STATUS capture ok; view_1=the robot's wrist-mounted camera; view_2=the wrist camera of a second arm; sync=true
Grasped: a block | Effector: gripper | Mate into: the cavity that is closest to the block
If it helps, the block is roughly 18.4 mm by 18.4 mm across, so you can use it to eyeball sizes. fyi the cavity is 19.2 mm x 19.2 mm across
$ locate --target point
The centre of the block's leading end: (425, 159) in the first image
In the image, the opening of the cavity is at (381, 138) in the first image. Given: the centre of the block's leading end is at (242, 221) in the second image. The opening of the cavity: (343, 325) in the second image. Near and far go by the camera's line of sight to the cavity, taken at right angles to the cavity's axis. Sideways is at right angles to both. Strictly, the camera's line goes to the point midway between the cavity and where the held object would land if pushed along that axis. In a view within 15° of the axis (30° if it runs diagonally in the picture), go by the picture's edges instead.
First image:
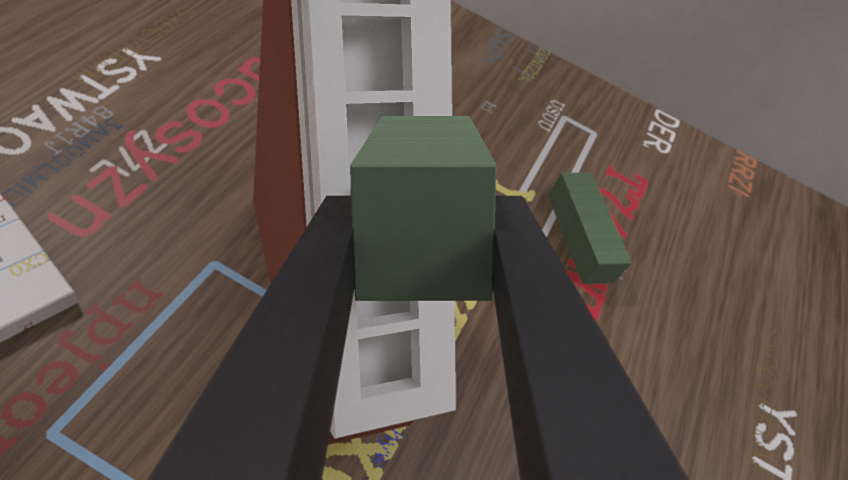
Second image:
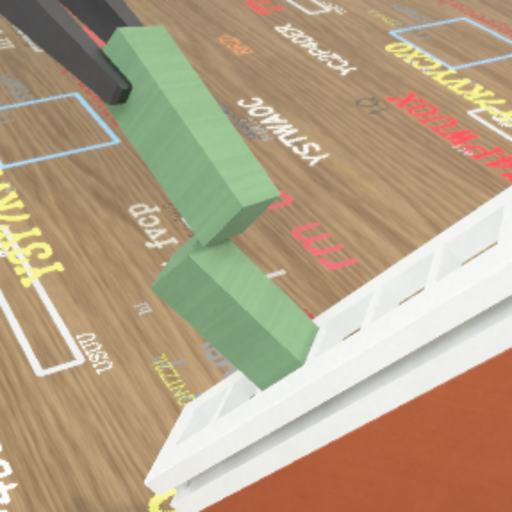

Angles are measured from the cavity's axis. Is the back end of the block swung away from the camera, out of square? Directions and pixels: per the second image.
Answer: Yes
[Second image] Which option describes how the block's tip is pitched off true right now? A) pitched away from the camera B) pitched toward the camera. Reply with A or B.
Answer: B
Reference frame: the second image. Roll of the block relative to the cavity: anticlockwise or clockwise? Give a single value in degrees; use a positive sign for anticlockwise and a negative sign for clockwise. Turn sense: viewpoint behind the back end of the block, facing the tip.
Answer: -0.5
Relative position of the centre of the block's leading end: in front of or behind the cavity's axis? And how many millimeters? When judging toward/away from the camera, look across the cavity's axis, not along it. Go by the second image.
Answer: behind, 4 mm
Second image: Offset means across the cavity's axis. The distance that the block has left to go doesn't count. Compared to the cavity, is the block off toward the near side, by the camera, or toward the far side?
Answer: Toward the far side, 4 mm.
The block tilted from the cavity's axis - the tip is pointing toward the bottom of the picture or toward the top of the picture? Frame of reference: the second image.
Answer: down
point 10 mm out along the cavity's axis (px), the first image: (394, 140)
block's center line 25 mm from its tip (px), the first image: (425, 183)
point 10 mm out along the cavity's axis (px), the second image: (319, 301)
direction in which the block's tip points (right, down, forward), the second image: [0.57, 0.82, -0.02]
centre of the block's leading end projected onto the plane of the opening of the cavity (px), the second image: (341, 320)
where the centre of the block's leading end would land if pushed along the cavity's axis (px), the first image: (368, 145)
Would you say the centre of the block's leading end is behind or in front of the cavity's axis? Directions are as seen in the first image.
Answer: in front
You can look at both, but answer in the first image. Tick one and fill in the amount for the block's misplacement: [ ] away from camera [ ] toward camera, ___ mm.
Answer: Toward camera, 3 mm
